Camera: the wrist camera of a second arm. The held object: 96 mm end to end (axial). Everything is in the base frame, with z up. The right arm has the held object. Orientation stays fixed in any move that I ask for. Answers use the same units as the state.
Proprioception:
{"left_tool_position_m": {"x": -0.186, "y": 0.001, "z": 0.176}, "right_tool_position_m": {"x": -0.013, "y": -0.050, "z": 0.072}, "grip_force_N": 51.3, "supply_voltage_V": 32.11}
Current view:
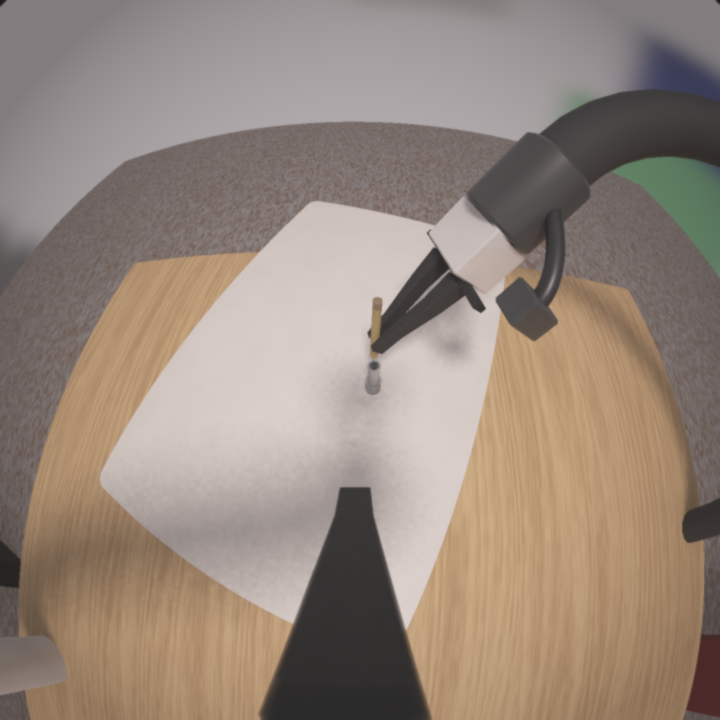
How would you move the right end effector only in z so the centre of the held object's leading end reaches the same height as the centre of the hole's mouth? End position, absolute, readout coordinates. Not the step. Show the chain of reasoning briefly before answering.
Now at {"x": -0.013, "y": -0.050, "z": 0.072}
Move by {"x": 0.000, "y": 0.000, "z": -0.002}
x: -0.013 + 0.000 = -0.013
y: -0.050 + 0.000 = -0.050
z: 0.072 - 0.002 = 0.070
=> {"x": -0.013, "y": -0.050, "z": 0.070}
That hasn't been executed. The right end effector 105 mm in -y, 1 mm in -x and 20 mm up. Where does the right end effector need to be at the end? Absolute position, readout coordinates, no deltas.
{"x": -0.014, "y": -0.155, "z": 0.092}
